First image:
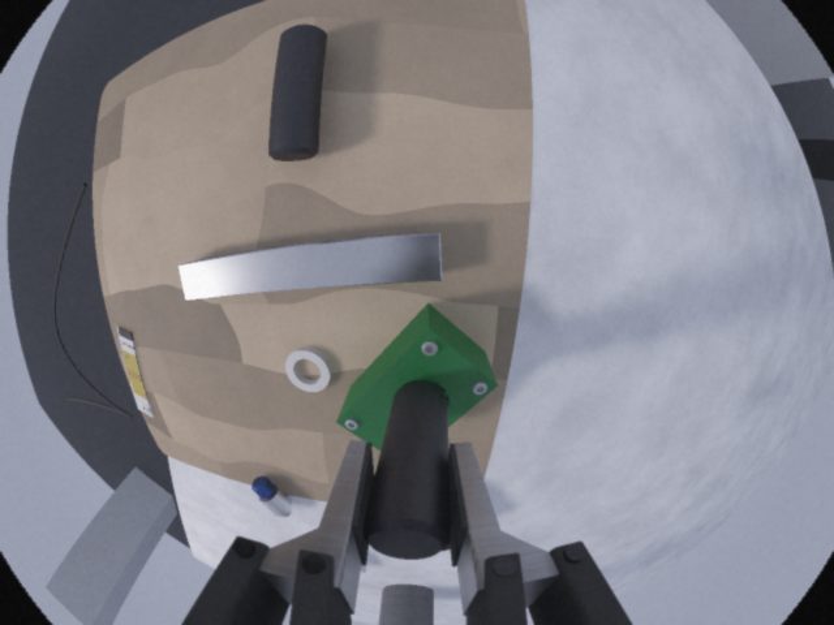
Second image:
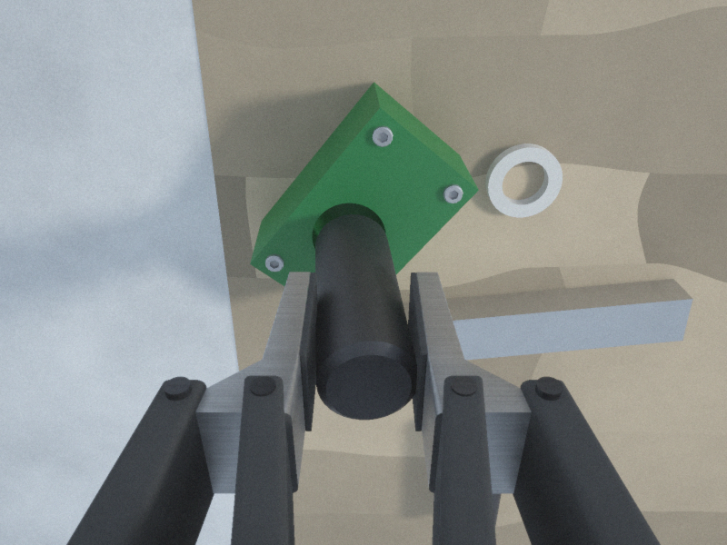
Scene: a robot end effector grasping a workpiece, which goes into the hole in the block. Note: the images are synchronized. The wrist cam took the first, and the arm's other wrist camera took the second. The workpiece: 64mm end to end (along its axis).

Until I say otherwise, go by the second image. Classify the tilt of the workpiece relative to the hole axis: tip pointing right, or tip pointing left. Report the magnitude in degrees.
2° left

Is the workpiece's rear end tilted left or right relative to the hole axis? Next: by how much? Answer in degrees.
2° right

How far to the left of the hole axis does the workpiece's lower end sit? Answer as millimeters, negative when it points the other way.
-0.6

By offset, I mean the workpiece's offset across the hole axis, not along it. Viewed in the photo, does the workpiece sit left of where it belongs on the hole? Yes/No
No

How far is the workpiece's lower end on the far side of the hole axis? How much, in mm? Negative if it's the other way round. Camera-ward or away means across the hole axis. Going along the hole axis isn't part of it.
1.6

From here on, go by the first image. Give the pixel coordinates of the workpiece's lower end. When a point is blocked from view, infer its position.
x=420, y=401

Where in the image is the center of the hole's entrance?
x=421, y=402

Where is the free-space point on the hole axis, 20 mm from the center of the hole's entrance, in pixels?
x=420, y=434

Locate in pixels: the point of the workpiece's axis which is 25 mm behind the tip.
x=415, y=444

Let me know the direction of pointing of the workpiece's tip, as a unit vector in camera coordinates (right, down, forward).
[0.07, -0.32, 0.95]

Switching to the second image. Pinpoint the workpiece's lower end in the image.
x=351, y=244

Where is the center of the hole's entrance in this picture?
x=349, y=237

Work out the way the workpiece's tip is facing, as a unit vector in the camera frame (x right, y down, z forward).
[-0.07, -0.51, 0.86]

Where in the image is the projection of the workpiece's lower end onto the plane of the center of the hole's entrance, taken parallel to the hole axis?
x=351, y=241

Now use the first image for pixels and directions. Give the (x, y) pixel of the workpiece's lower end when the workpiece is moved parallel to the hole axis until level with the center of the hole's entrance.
x=420, y=399
